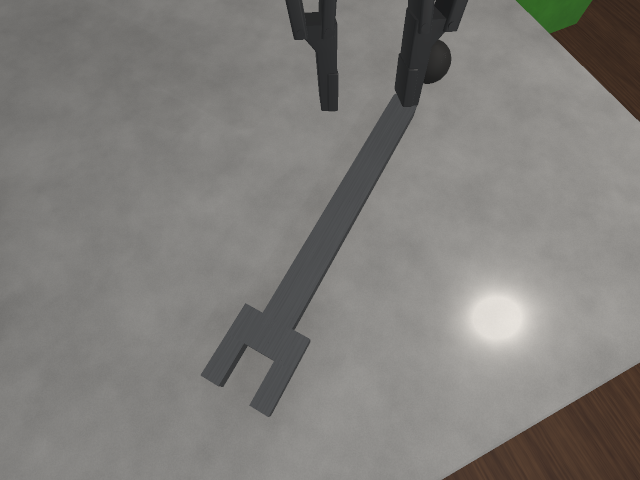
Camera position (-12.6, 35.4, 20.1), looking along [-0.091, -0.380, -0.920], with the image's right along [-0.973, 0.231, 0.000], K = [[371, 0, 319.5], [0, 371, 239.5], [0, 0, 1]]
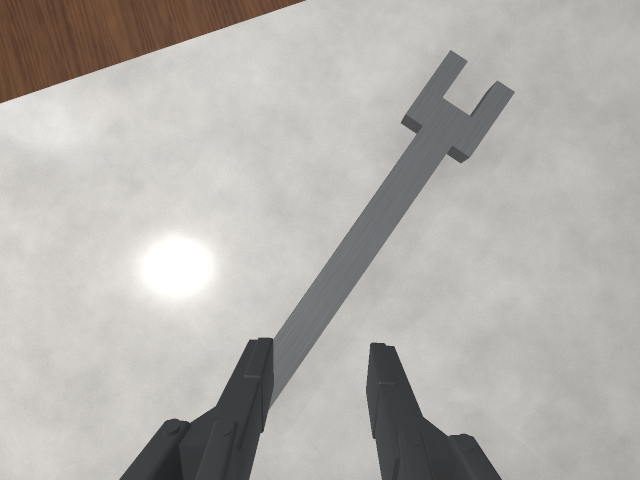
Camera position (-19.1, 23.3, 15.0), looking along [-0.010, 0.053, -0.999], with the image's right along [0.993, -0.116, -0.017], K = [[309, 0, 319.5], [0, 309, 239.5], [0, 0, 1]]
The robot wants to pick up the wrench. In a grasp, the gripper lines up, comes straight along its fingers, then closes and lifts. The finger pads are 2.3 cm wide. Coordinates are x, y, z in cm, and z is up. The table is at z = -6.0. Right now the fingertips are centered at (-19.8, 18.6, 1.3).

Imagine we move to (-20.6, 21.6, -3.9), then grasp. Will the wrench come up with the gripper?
No.

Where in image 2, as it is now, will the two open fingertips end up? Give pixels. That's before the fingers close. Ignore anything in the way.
(269, 284) and (336, 287)

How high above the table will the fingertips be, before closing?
2.1 cm

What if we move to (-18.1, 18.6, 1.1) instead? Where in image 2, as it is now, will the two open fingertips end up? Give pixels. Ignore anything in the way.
(312, 357) and (405, 361)

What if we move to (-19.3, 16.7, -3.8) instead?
(300, 364) and (368, 368)

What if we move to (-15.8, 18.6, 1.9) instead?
(366, 356) and (465, 360)

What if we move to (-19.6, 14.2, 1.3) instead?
(290, 466) and (386, 471)

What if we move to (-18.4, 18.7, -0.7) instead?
(307, 343) and (389, 347)

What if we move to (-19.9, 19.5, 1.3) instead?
(269, 342) and (362, 347)

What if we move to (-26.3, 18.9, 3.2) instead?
(96, 390) and (203, 395)
